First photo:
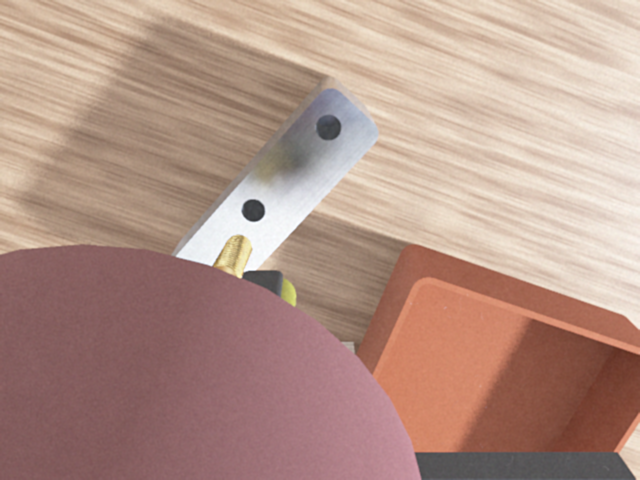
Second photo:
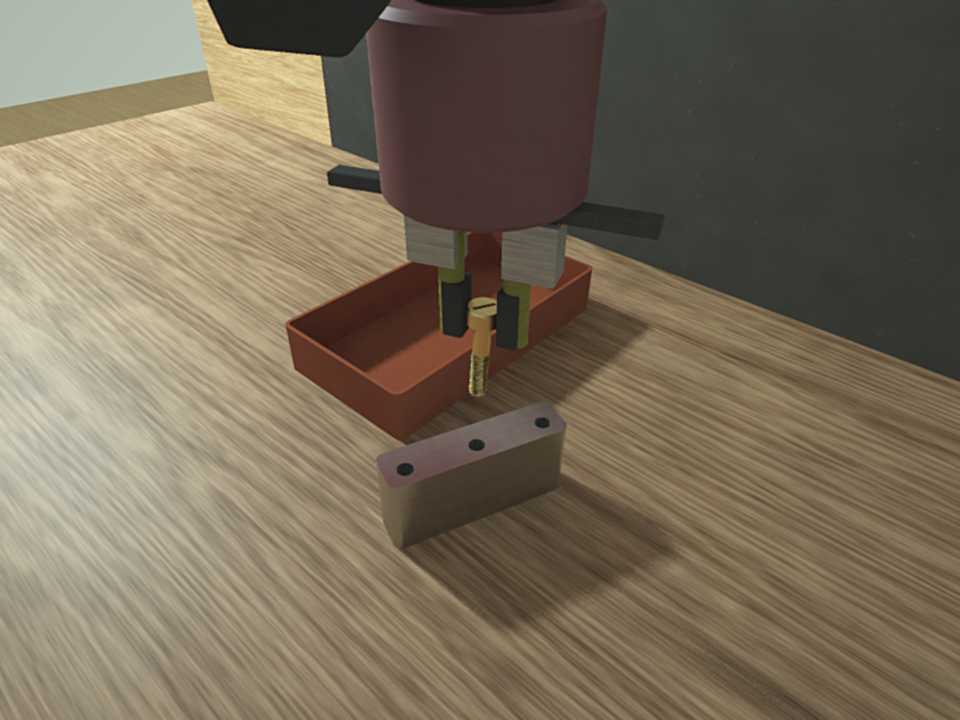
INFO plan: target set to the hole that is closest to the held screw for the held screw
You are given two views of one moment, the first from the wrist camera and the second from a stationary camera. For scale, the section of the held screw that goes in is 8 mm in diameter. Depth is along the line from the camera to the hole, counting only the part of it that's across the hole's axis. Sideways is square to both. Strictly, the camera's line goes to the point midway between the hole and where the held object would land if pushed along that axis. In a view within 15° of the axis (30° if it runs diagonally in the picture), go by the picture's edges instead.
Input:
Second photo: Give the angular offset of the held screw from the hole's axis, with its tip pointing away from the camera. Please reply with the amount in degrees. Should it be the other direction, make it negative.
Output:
1

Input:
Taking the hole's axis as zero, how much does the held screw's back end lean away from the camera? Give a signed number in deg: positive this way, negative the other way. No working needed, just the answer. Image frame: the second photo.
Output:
-1

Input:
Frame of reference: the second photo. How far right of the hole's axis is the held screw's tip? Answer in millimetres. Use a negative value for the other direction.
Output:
0.0

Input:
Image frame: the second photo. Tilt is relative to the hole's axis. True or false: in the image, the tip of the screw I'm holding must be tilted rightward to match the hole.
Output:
True

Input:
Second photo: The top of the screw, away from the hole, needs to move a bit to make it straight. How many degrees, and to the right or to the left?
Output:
3° to the left
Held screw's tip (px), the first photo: (239, 246)
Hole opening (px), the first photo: (253, 210)
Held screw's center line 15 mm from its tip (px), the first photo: (228, 267)
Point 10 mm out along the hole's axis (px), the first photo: (249, 219)
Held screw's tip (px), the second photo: (477, 391)
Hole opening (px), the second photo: (476, 445)
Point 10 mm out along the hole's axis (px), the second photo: (476, 430)
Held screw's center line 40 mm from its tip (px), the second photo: (483, 319)
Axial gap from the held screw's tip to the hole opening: 34.7 mm
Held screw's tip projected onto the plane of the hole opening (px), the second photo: (476, 445)
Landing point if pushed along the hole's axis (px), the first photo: (253, 210)
